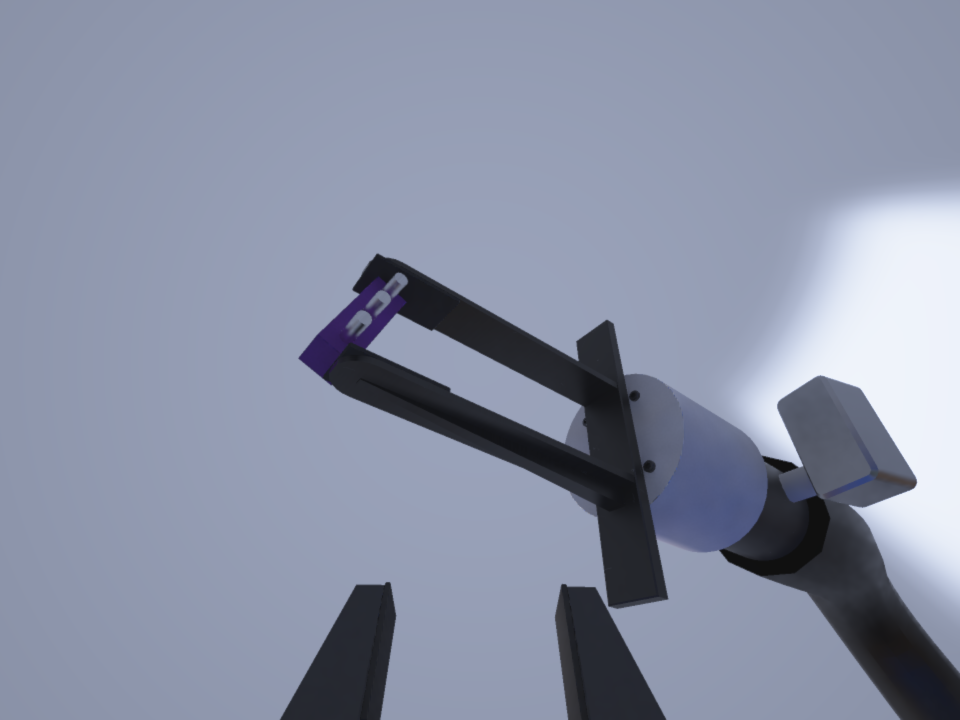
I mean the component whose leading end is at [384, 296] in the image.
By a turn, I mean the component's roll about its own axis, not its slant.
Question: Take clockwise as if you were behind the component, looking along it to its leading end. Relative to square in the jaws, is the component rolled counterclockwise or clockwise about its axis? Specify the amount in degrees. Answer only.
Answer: Counterclockwise, 19°
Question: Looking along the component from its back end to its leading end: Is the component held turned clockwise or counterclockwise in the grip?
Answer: Counterclockwise
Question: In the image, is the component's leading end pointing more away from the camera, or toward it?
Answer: Toward
